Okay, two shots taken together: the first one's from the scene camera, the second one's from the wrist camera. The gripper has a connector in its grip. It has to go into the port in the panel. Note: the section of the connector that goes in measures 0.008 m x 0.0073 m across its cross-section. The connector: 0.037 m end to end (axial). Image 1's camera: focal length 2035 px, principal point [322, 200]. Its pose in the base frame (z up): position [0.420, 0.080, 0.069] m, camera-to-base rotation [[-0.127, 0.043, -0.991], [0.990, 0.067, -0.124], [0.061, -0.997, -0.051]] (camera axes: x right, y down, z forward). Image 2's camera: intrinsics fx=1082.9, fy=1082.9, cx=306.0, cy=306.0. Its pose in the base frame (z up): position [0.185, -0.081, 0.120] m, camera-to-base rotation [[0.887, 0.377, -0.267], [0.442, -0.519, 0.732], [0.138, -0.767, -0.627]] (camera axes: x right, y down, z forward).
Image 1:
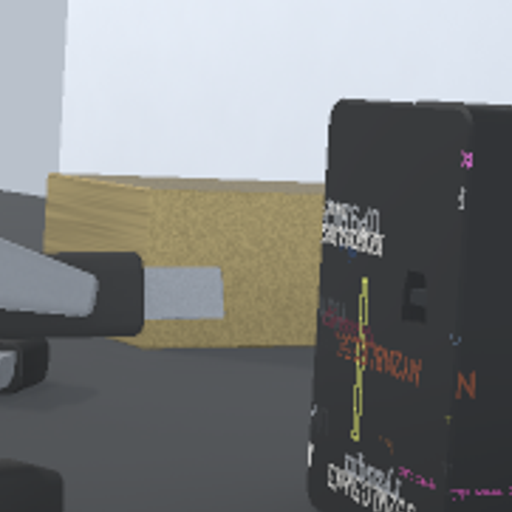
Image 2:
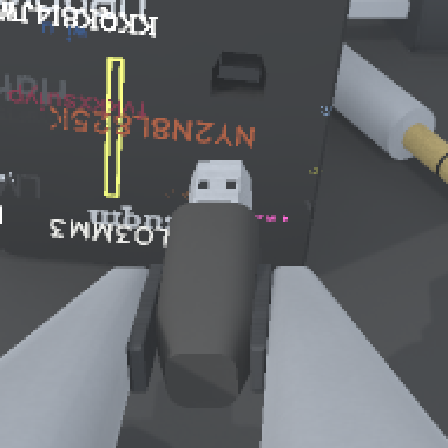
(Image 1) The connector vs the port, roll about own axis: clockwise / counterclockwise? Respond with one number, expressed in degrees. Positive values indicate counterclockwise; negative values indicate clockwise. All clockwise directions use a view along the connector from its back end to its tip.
+8
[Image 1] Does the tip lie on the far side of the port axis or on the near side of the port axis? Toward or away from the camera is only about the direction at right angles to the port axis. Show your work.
Image 1: tip at [216, 292], port at [414, 298]
Image 2: tip at [221, 182], port at [239, 76]
Let g be the gap along the axis, d the offset away from image 1's camera, and s the offset downward in image 1
s ≈ -0.1 mm
In image 1 it looks 28.7 mm out along the axis: 0.91 g + 0.41 d = 28.7
In image 2 it looks -2.2 mm across the axis (right is positive): -1.0 d + 0.02 s = -2.2
Solving: g = 30.5 mm, d = 2.2 mm
=> far side
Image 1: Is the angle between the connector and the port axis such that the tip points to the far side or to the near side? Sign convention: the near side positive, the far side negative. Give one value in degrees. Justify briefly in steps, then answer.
Tip at [216, 292]
10 mm back along its center line: [149, 294]
If it were straight, that would be at [149, 291]
The difference has a component of 0.8 px to the far side
At about 2.05 px/mm, that's 0.8 / 2.05 = 0.4 mm
Its back end leans asin(0.4 / 10) = 2° that way, so its tip points to the near side
=> +2
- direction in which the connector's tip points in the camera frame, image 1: [0.94, 0.00, 0.34]
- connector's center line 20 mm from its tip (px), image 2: [212, 278]
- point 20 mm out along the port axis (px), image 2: [238, 142]
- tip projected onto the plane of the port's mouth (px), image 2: [225, 75]
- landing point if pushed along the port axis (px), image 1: [408, 297]
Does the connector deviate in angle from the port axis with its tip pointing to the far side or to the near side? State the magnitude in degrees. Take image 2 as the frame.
near side, 2 degrees
